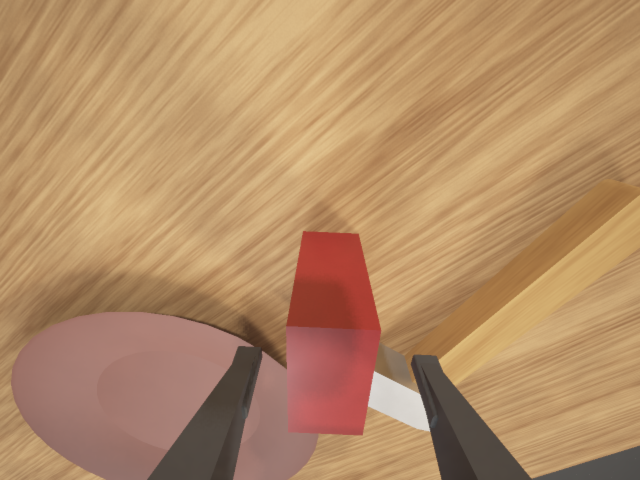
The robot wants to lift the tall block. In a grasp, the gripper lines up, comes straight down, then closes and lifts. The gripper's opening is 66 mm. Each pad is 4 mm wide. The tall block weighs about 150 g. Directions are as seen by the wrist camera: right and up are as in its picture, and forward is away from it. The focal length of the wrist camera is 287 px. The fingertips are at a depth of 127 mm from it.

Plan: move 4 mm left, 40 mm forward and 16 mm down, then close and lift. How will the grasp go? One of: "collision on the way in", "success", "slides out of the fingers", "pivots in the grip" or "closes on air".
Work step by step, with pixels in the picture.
Open fingertips: [268, 353] and [381, 358]
Their height above the table: 38 mm
Way in: clear.
The fingers overlap it by 42 mm from their tips.
Width at the pads: 33 mm
Once gripped, the pads press on it head-on.
Weight: about 150 g
Center of mass: [328, 318], 31 mm horizontally from the middle of where it's gripped
The pads can hold that.
Answer: success

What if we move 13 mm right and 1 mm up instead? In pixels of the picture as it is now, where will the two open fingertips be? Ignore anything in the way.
[292, 349] and [441, 356]

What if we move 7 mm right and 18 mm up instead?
[278, 310] and [427, 317]

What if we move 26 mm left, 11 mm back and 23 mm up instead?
[193, 305] and [356, 313]

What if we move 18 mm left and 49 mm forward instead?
[249, 320] and [357, 326]
